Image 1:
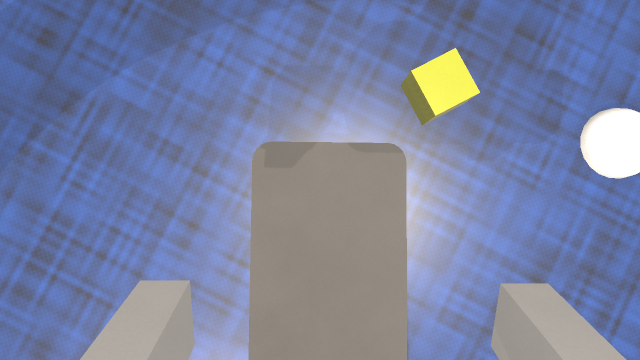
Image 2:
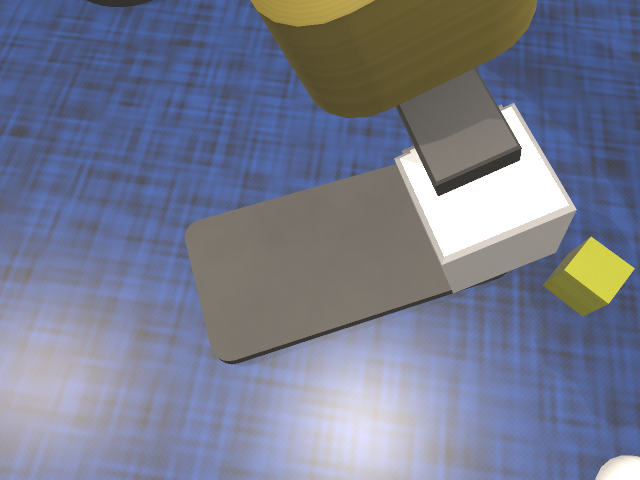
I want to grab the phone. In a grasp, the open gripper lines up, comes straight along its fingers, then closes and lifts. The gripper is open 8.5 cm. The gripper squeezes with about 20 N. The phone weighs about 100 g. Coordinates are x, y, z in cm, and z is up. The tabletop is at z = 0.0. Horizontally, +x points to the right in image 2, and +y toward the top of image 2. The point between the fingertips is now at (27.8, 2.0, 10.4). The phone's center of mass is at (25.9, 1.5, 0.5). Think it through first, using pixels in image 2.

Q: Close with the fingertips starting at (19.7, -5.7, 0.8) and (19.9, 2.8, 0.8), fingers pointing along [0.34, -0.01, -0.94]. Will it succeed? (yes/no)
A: Open fingertips: (222, 386) and (237, 224)
Their height above the table: 0.8 cm
Way in: a finger hits the phone at (219, 220).
Answer: no
